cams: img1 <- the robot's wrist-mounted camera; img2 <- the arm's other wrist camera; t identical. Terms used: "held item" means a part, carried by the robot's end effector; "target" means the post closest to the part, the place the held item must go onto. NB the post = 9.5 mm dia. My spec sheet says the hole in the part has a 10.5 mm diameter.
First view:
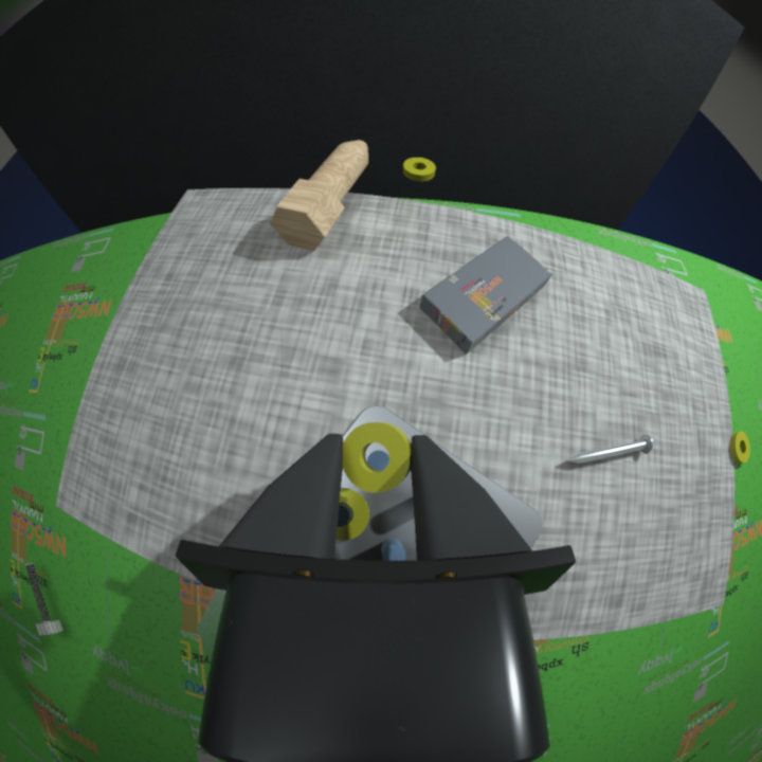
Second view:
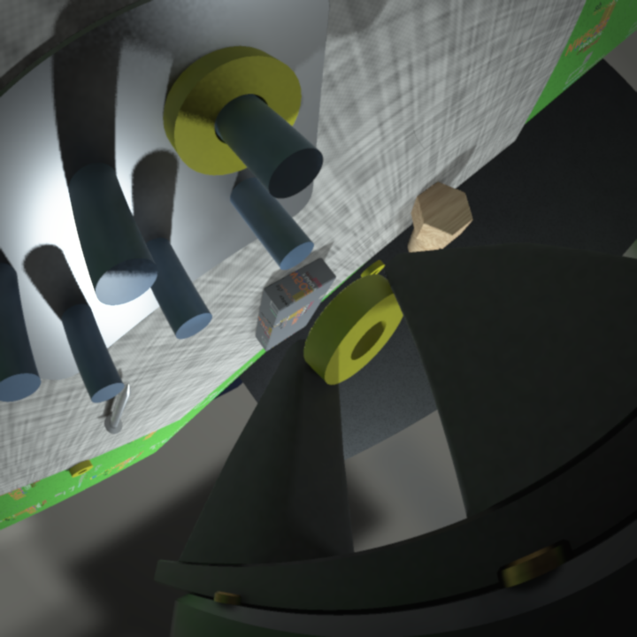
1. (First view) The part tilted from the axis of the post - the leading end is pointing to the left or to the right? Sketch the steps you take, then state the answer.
Leading end at [379, 455]
10 mm back along its center line: [371, 459]
If it were straight, that would be at [379, 452]
The difference has a component of 8.5 px to the left
At about 3.04 px/mm, that's 8.5 / 3.04 = 2.8 mm
Its rear end leans asin(2.8 / 10) = 16° that way, so its leading end points to the right
Answer: right
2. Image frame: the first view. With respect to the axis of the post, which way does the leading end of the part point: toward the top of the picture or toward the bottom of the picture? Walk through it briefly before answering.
Leading end at [379, 455]
10 mm back along its center line: [371, 459]
If it were straight, that would be at [379, 452]
The difference has a component of 6.7 px toward the bottom of the picture
At about 2.99 px/mm, that's 6.7 / 2.99 = 2.2 mm
Its rear end leans asin(2.2 / 10) = 13° that way, so its leading end points toward the top of the picture
Answer: up
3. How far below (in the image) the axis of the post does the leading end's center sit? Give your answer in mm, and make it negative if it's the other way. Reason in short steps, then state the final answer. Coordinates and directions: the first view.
Leading end at [379, 455], post at [378, 461]
Gap along the axis ≈ 18.6 mm
Pushed straight on, it lands at [379, 461]
Its miss has a component of 0.0 px toward the top of the picture
Scale that way ≈ 2.41 px/mm
Offset = 0.0 / 2.41 = 0.0 mm
Answer: 0.0
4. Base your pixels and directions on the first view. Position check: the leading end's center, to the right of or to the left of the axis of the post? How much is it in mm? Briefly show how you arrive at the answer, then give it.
Leading end at [379, 455], post at [378, 461]
Gap along the axis ≈ 18.6 mm
Pushed straight on, it lands at [379, 461]
Its miss has a component of 0.5 px to the right
Scale that way ≈ 2.45 px/mm
Offset = 0.5 / 2.45 = 0.2 mm
Answer: right, 0.2 mm
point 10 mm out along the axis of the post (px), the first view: [378, 458]
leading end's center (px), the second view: [347, 321]
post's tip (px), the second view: [297, 256]
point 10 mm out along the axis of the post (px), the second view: [323, 290]
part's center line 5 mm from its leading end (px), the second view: [363, 336]
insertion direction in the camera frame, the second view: [-0.60, -0.79, 0.16]
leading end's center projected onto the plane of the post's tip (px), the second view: [296, 256]
